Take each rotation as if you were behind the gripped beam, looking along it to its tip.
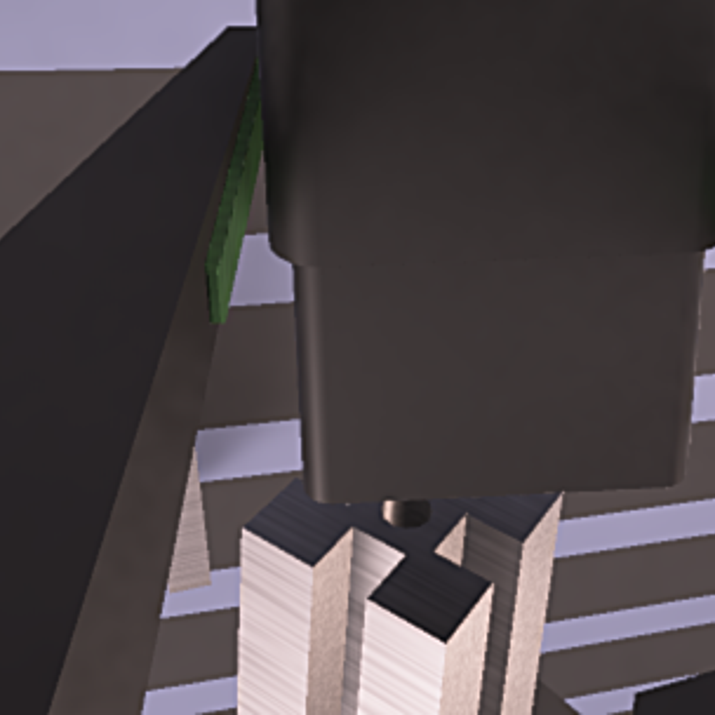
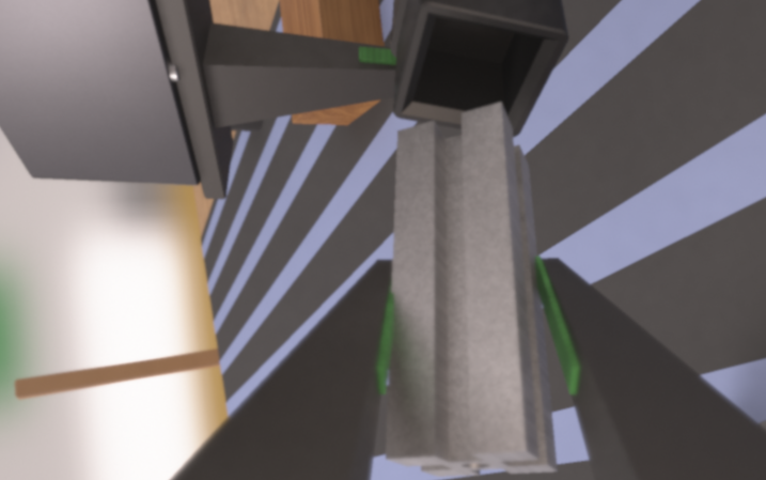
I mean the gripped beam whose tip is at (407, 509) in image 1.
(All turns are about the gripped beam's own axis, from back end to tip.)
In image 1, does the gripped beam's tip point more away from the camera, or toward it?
toward

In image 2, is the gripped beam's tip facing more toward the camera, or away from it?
away

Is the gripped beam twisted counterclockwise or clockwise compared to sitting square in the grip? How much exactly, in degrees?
21° counterclockwise

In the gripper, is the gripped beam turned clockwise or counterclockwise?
counterclockwise
